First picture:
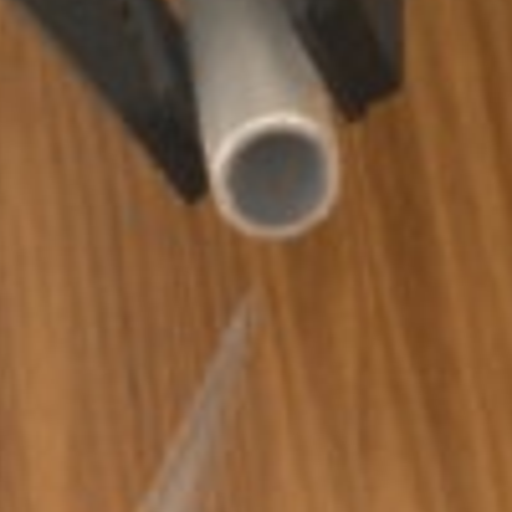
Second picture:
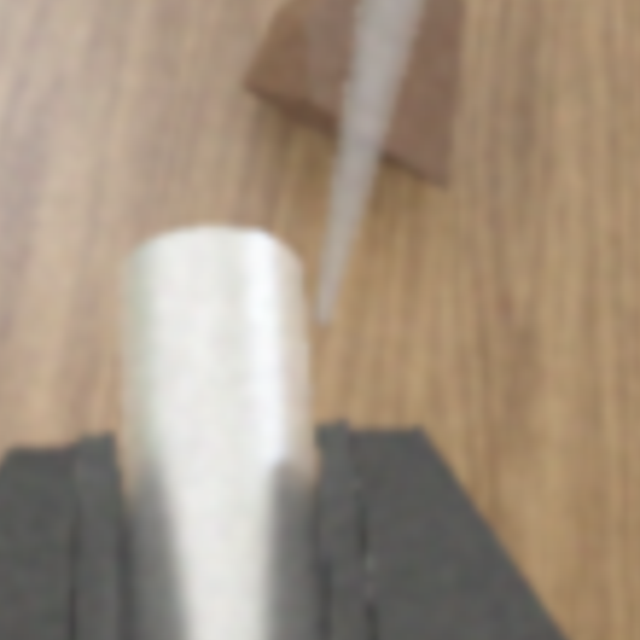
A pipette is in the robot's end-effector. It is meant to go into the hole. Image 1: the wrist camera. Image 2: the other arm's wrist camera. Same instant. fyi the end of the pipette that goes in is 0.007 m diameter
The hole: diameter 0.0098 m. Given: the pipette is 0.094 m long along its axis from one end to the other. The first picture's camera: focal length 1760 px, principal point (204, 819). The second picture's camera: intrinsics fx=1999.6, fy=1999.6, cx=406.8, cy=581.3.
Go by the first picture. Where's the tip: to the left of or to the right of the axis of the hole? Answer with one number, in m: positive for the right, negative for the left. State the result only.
-0.0046

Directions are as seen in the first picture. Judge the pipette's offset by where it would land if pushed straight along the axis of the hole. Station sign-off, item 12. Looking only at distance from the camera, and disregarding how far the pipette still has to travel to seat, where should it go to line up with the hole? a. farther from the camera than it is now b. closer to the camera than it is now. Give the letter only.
b

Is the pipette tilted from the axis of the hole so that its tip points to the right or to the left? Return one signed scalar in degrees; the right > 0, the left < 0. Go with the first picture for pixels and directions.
17

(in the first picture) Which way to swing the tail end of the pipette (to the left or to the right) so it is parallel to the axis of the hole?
Right
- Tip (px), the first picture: (253, 298)
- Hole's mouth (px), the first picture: (277, 180)
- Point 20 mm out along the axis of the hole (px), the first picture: (304, 295)
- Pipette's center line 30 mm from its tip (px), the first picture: (187, 483)
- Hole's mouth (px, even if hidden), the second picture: (210, 270)
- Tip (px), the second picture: (320, 324)
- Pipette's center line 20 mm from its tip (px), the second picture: (375, 73)
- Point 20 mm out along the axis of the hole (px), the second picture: (197, 17)
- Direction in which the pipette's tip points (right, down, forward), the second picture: [-0.20, 0.96, -0.21]
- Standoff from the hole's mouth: 0.0004 m
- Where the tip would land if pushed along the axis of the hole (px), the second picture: (320, 328)
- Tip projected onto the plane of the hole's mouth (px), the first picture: (252, 296)

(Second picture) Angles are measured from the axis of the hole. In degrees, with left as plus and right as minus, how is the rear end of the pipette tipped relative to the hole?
-15°

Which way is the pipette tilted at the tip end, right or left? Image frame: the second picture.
Left

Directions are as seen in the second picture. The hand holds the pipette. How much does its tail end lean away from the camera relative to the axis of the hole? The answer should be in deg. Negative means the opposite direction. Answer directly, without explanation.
-7
